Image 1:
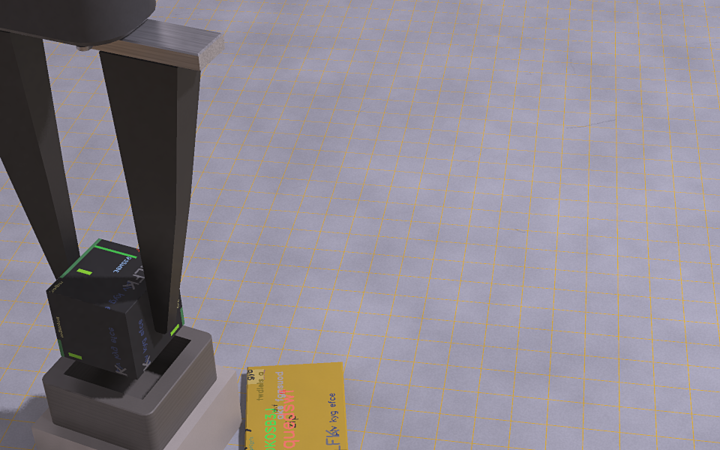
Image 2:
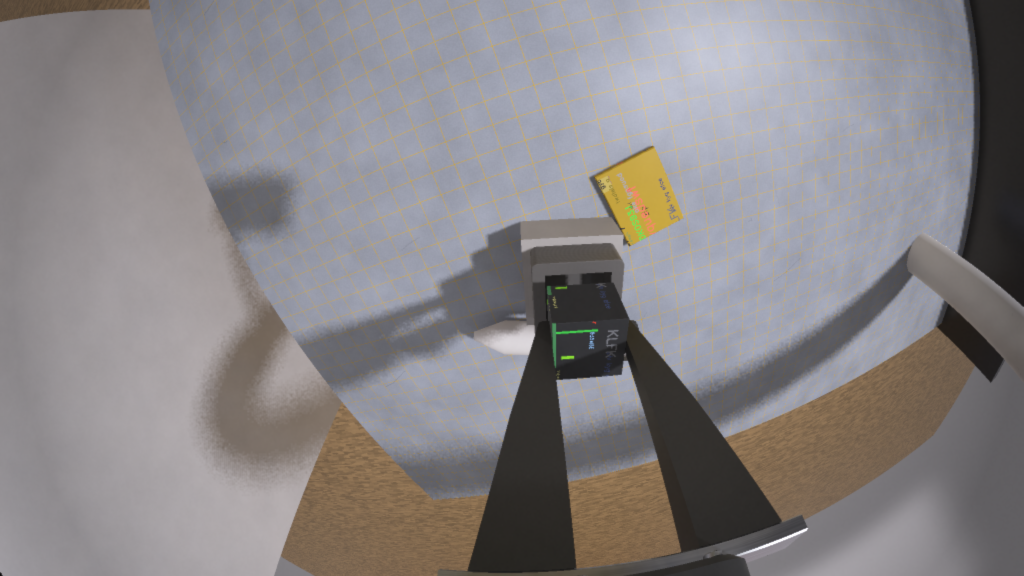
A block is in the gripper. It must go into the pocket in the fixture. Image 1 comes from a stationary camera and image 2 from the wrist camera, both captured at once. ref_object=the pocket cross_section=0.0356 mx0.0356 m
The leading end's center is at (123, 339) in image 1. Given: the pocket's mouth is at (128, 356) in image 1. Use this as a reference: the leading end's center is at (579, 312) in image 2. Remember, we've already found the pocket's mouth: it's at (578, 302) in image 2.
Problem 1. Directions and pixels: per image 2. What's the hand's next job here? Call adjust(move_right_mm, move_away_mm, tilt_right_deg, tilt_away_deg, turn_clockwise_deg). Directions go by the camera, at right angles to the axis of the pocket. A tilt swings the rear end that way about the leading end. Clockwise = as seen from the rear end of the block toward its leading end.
adjust(0.4, -0.2, 0, 0, 0)
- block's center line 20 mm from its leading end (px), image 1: (116, 299)
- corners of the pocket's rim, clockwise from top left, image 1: (115, 317), (191, 340), (142, 399), (63, 374)
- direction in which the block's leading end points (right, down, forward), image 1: [0.02, 0.80, 0.59]
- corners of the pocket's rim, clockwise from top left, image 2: (544, 275), (611, 271), (607, 326), (546, 330)
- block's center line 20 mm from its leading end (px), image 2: (585, 335)
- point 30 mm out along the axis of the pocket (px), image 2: (586, 336)
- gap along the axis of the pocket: 8.9 mm
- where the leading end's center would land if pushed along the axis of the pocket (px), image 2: (577, 303)
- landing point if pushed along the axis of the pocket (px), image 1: (127, 357)
